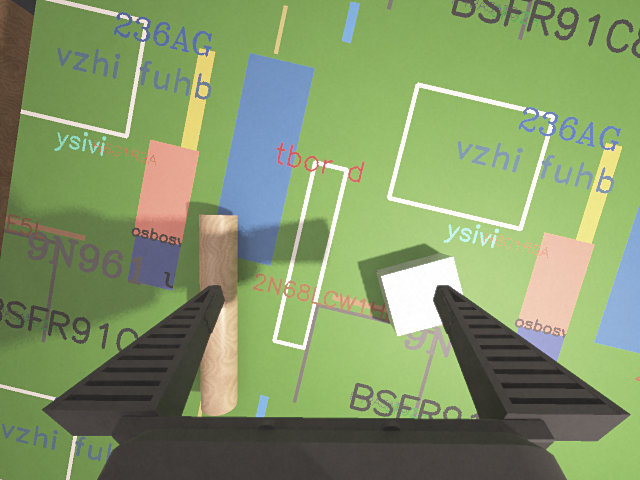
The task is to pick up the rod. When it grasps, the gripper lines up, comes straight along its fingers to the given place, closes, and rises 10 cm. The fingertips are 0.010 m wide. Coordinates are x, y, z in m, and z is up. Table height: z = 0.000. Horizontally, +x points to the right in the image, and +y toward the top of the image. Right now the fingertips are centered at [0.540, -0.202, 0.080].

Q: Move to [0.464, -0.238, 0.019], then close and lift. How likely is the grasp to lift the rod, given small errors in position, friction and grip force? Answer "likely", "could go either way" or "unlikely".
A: could go either way

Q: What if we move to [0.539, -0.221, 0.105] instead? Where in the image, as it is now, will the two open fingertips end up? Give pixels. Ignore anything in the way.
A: [198, 355] and [454, 356]

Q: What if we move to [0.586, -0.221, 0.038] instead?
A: [318, 305] and [481, 305]

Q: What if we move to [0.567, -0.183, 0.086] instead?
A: [274, 256] and [499, 254]

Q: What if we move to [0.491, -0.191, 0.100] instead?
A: [88, 280] and [332, 280]

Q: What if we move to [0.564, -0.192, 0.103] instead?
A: [259, 285] and [516, 284]

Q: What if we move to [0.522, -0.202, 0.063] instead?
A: [202, 284] and [388, 283]

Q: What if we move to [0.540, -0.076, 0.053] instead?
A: [234, 55] and [423, 51]

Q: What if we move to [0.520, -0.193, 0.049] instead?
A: [208, 265] and [380, 264]
